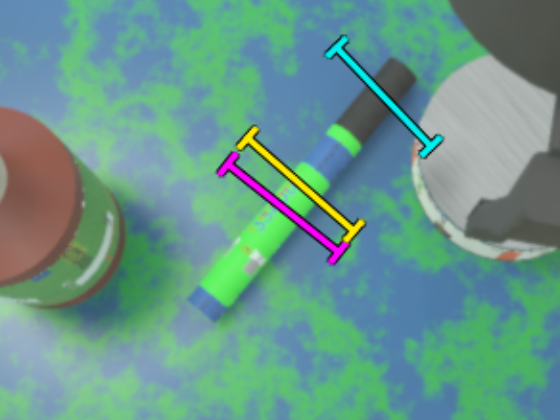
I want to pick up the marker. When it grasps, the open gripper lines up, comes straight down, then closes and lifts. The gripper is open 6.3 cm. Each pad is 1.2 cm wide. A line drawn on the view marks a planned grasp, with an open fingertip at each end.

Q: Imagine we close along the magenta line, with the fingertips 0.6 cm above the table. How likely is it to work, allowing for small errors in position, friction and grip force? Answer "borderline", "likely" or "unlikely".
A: likely
